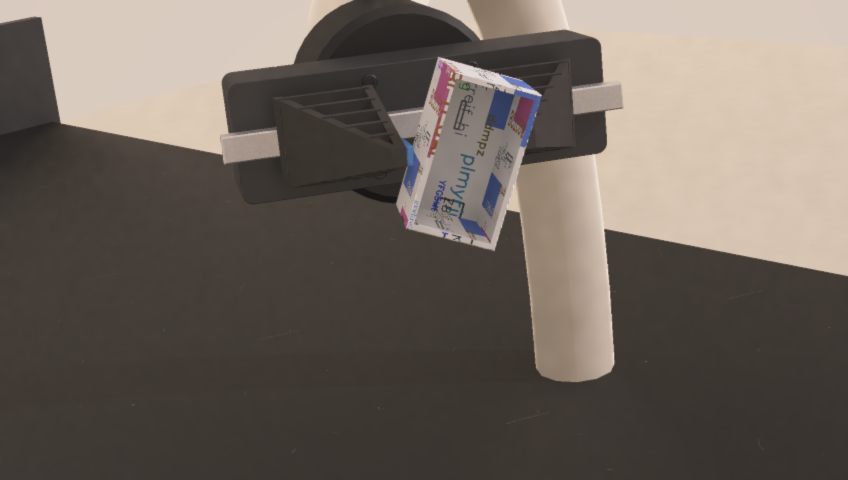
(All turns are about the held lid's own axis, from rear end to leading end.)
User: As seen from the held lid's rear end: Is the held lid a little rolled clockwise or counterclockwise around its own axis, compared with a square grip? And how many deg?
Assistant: counterclockwise, 21.8°
